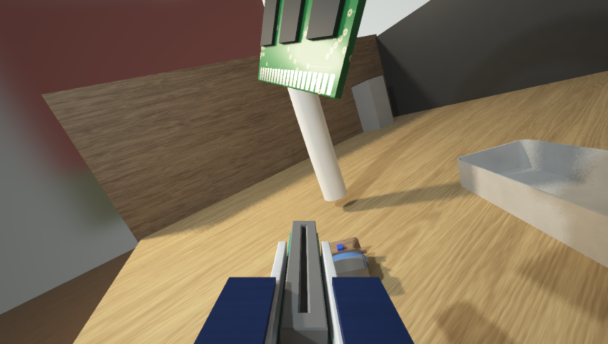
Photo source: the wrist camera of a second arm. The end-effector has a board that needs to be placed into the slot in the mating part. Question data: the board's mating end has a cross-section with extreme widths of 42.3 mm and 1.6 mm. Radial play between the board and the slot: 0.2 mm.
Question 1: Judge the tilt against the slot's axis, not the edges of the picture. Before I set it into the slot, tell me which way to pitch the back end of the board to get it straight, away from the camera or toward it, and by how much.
Away from the camera by 9°
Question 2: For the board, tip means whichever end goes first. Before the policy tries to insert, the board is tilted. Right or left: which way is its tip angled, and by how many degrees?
Left, 11 degrees
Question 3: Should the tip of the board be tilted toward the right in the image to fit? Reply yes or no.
yes
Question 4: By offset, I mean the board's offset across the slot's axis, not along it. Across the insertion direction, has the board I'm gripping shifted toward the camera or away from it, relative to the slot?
It has shifted toward the camera.
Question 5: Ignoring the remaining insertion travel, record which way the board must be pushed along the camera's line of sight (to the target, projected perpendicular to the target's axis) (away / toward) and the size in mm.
Away, 4.0 mm
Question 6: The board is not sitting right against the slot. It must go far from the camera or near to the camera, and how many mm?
Far from the camera, by 4.0 mm.
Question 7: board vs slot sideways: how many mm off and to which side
4.6 mm, left
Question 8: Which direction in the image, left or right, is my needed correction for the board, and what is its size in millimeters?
Right, 4.6 mm
